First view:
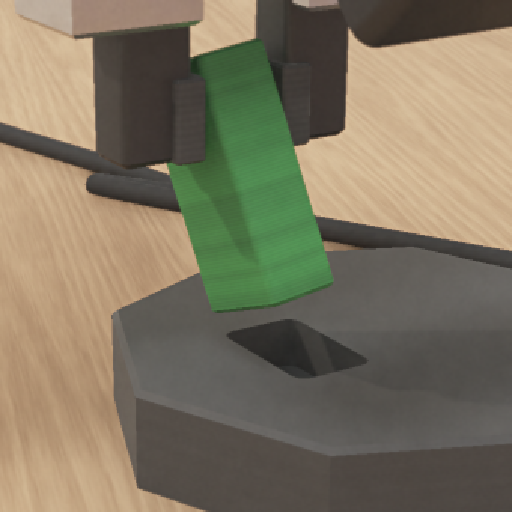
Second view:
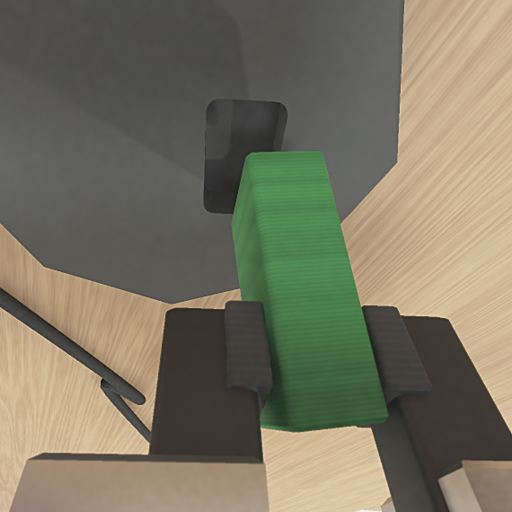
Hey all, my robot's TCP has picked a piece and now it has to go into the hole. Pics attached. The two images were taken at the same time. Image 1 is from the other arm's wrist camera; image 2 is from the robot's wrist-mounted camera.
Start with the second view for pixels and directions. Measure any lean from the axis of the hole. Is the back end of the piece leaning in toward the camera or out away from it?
away
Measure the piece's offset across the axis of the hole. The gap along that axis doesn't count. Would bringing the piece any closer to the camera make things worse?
No
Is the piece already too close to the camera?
No
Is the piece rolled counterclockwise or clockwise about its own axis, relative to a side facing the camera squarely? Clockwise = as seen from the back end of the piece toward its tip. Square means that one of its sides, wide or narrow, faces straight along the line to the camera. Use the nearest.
Clockwise
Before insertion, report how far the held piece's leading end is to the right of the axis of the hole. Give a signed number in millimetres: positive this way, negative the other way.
5
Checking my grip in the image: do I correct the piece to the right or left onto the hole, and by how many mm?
Left, 5 mm
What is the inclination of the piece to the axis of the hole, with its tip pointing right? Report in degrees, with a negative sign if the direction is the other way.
-1
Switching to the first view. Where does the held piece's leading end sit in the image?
[272, 299]
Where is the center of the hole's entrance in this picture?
[296, 347]
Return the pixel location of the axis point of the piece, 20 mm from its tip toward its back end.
[240, 192]
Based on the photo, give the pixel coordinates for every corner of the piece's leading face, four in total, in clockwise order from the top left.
[215, 313], [270, 293], [332, 285], [275, 306]
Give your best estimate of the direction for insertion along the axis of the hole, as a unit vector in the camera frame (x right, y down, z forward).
[-0.01, 0.90, 0.43]
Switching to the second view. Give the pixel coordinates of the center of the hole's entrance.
[241, 164]
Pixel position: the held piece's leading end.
[270, 191]
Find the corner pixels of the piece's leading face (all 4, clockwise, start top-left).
[249, 152], [319, 150], [285, 219], [233, 222]
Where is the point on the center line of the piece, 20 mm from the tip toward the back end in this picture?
[287, 283]
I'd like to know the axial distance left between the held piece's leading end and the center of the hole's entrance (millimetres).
10 mm
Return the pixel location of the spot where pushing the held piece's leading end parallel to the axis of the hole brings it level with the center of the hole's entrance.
[265, 165]
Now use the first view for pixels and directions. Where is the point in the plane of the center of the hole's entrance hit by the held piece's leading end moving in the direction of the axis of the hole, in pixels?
[272, 353]
